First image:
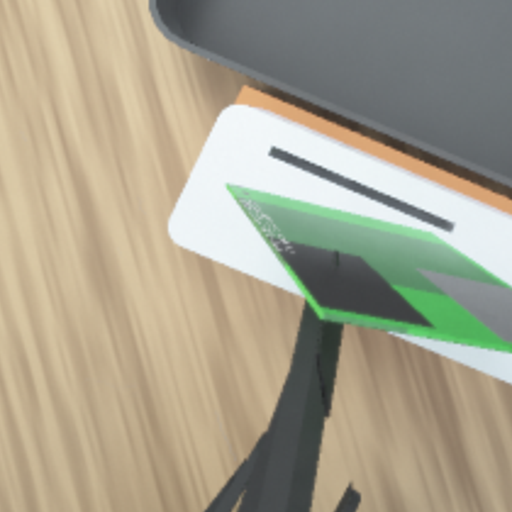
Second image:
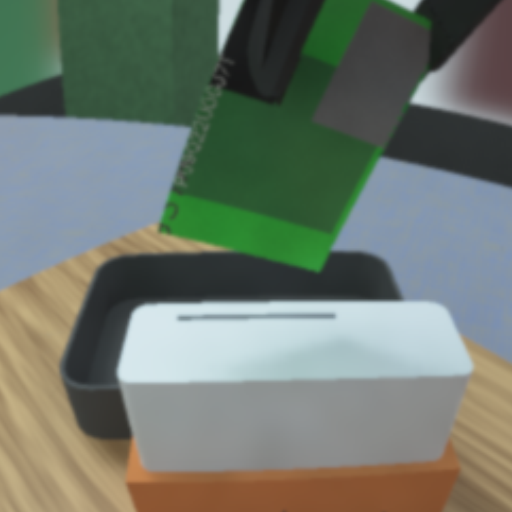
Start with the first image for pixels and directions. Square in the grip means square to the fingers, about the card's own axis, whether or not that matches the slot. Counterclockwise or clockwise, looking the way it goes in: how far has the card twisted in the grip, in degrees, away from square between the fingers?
clockwise, 18 degrees

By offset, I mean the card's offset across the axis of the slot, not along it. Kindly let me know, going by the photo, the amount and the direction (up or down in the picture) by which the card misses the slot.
Down, 3 mm

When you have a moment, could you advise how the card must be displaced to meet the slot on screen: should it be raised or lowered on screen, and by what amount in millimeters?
Raised, 3 mm

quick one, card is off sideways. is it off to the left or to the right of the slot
to the left

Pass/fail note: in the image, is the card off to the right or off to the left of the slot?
Off to the left

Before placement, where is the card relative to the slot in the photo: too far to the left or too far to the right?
It's too far to the left.

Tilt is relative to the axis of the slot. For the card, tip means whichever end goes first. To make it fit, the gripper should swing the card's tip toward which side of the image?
Right

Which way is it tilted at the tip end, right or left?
left

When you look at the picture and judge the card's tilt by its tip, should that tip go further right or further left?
The tip should go further right.

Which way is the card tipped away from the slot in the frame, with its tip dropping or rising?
rising

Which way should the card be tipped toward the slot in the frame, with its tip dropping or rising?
dropping

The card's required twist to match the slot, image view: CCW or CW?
CW

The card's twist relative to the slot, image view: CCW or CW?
CCW

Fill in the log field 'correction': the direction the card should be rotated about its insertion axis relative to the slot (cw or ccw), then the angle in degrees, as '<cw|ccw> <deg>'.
cw 7
